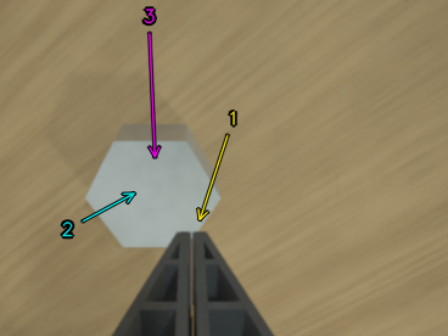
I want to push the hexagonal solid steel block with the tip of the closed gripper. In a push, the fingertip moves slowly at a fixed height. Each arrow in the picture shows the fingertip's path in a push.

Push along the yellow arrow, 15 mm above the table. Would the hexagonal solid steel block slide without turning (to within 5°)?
No.
